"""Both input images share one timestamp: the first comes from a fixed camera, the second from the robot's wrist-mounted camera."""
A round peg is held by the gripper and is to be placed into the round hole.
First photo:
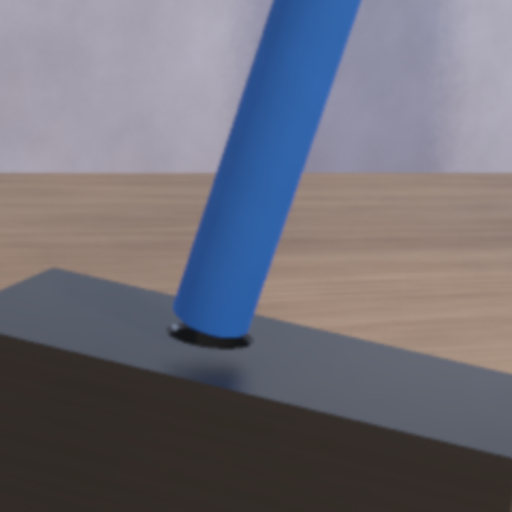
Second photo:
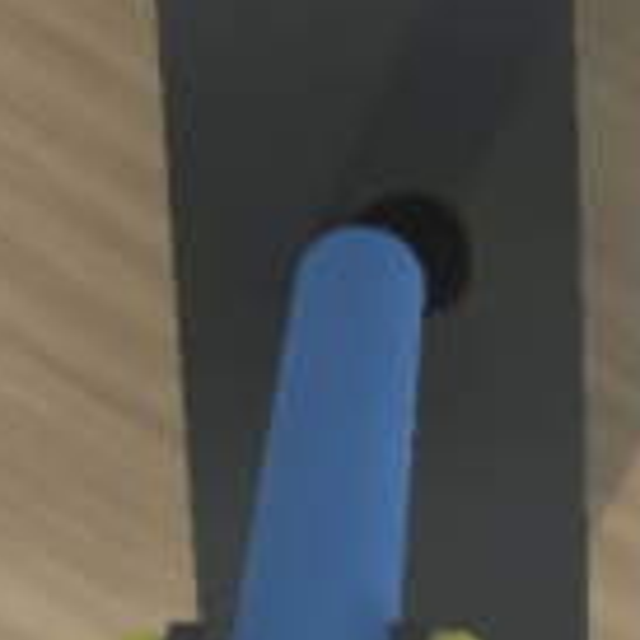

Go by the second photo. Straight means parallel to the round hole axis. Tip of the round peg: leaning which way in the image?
Right

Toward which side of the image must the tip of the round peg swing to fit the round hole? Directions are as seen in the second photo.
Left

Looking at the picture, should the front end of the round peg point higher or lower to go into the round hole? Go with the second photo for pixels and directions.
lower

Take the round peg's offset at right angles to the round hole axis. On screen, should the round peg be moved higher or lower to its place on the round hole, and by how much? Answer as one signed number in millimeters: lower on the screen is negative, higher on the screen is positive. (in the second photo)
+2 mm

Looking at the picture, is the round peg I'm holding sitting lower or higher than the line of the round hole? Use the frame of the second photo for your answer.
lower

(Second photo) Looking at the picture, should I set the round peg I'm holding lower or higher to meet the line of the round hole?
higher

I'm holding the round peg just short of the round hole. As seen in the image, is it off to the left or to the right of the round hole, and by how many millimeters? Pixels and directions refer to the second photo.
To the left, 4 mm

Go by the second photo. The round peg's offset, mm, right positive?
-4 mm

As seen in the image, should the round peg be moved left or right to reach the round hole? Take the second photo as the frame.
Right
